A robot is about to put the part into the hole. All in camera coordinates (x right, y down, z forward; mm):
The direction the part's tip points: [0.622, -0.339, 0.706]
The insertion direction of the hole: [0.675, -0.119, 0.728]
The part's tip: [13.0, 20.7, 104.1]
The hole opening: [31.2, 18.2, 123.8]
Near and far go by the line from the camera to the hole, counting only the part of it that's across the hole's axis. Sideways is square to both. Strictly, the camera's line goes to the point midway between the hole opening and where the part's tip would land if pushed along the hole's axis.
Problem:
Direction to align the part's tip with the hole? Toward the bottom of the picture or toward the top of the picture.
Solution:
Down
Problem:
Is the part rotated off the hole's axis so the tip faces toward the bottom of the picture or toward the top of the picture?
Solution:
Up
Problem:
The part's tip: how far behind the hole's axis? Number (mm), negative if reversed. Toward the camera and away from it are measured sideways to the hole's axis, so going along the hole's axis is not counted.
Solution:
-0.4
